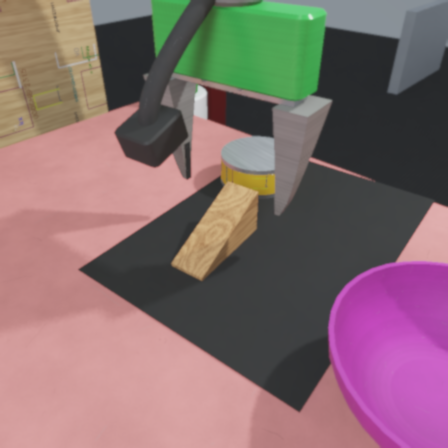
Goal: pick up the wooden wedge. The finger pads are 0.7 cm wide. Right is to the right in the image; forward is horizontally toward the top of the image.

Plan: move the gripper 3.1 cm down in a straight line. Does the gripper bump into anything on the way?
No
